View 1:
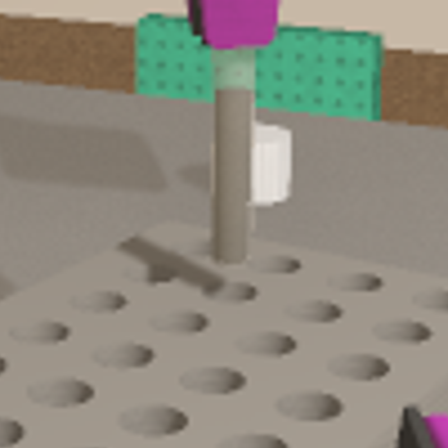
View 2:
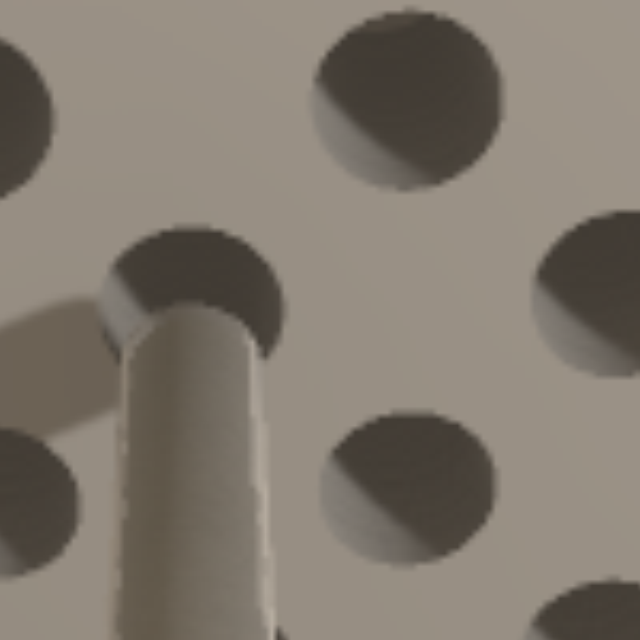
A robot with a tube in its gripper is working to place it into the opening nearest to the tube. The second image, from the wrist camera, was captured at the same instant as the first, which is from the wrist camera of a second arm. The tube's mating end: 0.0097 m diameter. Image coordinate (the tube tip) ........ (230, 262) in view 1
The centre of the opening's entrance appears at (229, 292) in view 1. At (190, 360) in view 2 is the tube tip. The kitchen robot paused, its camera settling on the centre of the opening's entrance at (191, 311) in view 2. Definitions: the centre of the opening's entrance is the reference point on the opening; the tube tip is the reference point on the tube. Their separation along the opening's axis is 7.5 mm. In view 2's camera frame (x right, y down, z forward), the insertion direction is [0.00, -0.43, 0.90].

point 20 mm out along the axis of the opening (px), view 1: (231, 211)
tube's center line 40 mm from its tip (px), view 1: (233, 94)
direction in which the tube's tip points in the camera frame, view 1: [0.02, 0.97, 0.26]
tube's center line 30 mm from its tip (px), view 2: (190, 597)
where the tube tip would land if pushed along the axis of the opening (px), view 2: (190, 311)
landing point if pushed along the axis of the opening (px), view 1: (229, 292)

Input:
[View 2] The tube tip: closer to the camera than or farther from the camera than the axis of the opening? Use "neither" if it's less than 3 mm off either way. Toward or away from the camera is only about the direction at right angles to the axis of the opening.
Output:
neither
